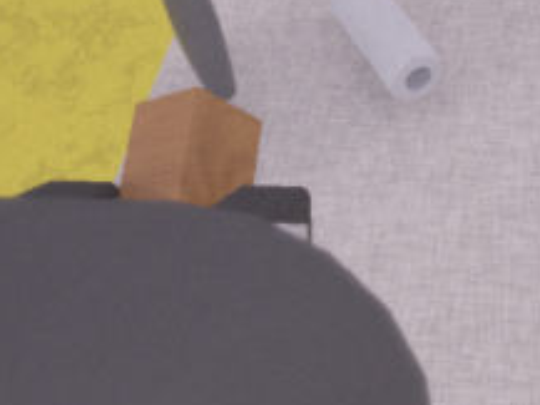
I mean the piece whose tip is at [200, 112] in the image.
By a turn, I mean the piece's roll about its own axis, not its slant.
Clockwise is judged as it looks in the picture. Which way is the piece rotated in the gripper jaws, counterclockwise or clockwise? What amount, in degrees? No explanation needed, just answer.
counterclockwise, 29°
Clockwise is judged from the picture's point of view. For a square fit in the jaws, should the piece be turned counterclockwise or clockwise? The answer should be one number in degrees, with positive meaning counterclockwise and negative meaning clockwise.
-29
